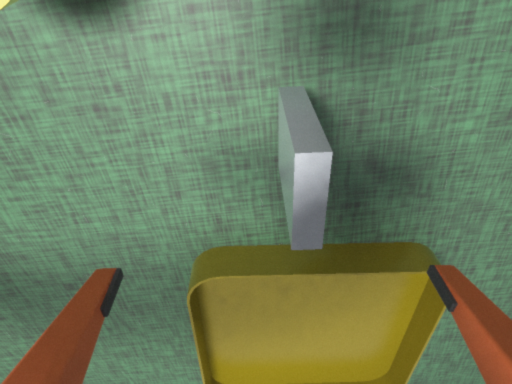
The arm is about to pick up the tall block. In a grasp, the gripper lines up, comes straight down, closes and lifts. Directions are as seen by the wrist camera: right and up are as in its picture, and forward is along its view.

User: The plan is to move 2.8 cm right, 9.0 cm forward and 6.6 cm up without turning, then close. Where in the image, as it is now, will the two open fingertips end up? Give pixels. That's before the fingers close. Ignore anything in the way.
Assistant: (229, 126) and (398, 126)

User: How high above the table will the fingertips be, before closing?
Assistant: 3.5 cm

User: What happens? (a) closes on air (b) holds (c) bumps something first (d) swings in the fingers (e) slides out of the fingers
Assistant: b

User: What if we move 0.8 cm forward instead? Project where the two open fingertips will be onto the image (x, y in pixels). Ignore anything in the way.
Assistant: (131, 266) and (416, 263)

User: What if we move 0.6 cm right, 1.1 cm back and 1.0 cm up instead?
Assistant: (126, 247) and (465, 244)

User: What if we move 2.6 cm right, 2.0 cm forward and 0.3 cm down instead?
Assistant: (209, 266) and (467, 263)

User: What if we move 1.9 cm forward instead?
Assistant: (142, 258) and (403, 256)

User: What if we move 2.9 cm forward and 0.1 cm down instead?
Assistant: (150, 257) and (392, 255)
